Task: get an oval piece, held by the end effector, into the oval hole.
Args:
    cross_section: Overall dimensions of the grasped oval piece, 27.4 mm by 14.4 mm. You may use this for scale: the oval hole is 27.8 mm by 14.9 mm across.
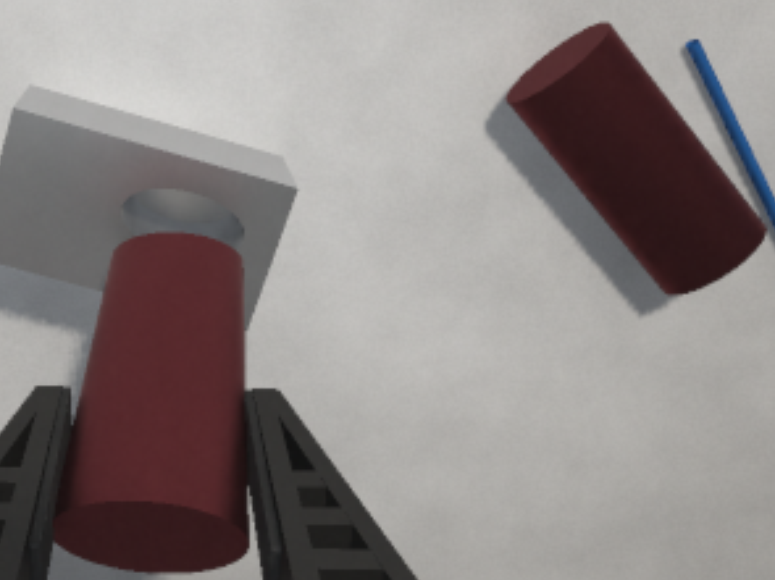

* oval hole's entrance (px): [183, 223]
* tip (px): [177, 261]
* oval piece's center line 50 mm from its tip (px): [157, 453]
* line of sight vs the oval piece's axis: 35°
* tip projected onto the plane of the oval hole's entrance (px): [176, 241]
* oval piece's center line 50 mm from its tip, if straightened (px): [182, 402]

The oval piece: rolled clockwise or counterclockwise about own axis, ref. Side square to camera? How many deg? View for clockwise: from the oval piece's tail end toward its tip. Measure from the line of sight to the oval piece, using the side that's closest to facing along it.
counterclockwise, 4°

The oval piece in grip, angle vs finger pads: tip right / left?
right

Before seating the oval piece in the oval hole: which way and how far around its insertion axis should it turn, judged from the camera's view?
clockwise 16°

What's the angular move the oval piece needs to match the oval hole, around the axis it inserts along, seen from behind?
16 degrees clockwise

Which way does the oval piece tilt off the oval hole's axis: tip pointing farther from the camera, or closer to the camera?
closer

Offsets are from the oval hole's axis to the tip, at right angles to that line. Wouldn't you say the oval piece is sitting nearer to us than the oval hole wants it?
No

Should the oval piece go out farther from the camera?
No

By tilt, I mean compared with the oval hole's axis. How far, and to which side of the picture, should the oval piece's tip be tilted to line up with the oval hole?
5° to the left
